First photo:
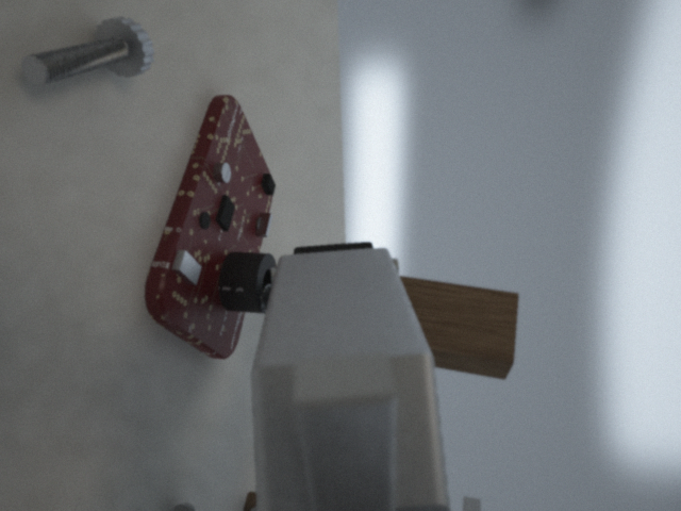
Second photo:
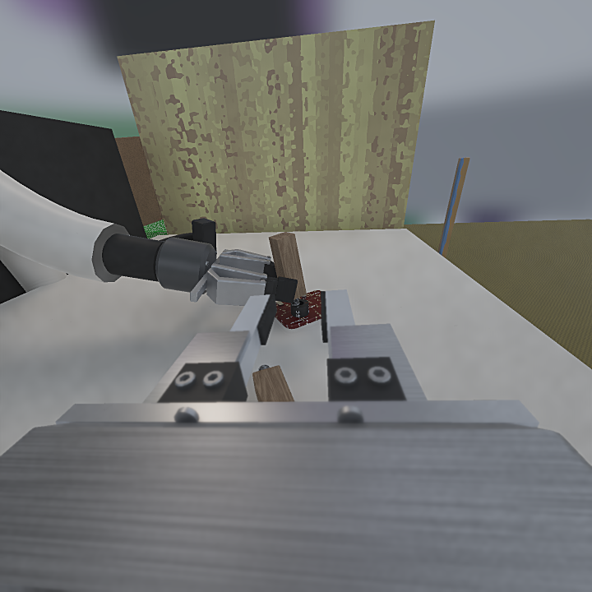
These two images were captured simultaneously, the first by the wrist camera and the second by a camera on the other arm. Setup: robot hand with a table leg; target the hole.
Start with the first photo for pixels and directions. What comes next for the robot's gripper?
Swing the table leg's tail end 5 deg up in the image and 6 deg farther from the camera, pivoting on its tip. Move the table leg 5.1 mm up in the image and 2.0 mm farther from the camera. Then guide it straight in.
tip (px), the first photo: (266,297)
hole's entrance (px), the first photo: (267,283)
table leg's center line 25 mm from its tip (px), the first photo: (332,308)
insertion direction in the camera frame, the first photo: [-0.98, -0.05, 0.18]
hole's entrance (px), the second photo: (299,303)
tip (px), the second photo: (295,303)
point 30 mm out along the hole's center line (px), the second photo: (298,280)
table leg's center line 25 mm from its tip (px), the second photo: (291,285)
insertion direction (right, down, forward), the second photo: [0.05, 0.88, 0.46]
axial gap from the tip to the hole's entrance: 0.7 mm
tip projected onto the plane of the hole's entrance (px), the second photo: (295,304)
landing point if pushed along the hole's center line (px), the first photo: (264,297)
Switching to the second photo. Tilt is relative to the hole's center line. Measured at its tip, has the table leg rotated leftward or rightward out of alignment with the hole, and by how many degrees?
Rightward, 8°
